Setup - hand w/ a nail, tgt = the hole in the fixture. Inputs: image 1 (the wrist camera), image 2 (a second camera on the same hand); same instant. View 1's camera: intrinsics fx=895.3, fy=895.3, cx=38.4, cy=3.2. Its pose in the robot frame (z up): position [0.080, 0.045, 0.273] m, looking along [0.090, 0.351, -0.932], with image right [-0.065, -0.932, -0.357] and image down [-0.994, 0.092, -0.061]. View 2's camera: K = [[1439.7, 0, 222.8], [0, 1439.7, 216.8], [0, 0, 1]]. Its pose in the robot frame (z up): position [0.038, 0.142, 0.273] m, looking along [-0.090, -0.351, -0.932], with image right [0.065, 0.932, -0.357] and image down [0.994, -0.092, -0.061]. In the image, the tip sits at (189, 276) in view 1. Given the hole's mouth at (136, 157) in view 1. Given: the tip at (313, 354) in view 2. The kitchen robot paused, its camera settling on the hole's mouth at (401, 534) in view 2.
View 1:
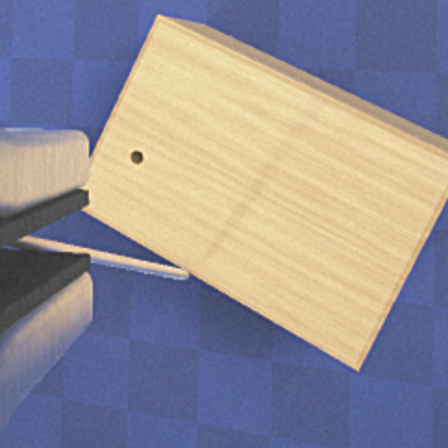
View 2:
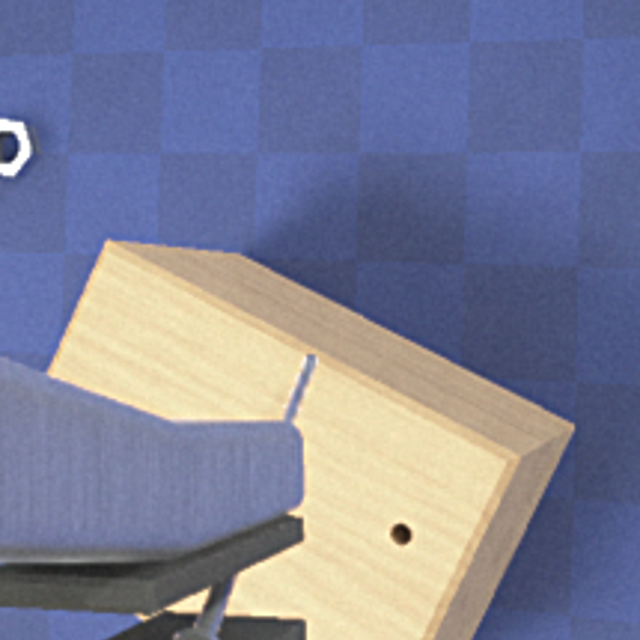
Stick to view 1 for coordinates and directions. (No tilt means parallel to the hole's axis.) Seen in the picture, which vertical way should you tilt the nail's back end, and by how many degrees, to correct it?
Down, 15°
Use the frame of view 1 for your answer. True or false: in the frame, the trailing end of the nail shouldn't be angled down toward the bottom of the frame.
False
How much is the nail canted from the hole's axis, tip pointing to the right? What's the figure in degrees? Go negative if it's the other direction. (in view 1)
10
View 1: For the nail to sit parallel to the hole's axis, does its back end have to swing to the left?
no
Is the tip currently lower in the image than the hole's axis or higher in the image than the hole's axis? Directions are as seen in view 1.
lower
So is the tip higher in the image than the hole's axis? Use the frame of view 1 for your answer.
no
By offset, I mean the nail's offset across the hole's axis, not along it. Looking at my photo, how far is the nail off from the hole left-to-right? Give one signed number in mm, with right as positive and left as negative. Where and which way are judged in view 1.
+11 mm
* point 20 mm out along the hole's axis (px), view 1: (109, 167)
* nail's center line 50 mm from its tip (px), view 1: (71, 251)
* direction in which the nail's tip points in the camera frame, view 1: [0.50, 0.32, 0.80]
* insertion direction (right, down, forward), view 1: [0.36, 0.06, 0.93]
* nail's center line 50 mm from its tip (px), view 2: (254, 506)
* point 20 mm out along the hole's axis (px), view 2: (359, 559)
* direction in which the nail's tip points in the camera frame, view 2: [0.18, -0.20, 0.96]
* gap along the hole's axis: 2 mm
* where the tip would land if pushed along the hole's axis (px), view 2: (317, 354)
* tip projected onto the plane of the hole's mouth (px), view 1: (191, 273)
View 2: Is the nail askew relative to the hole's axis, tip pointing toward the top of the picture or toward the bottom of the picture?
up
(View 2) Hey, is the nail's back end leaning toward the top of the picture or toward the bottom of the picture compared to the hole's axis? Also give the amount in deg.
down, 18°
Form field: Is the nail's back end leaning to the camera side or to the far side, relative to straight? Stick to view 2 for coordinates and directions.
The back end leans 5° to the camera side.
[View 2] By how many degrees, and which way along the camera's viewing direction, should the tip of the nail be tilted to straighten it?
5° toward the camera
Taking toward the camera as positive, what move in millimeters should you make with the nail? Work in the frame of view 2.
3 mm
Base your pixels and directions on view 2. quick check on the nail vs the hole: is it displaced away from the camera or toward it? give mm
away from the camera, 3 mm
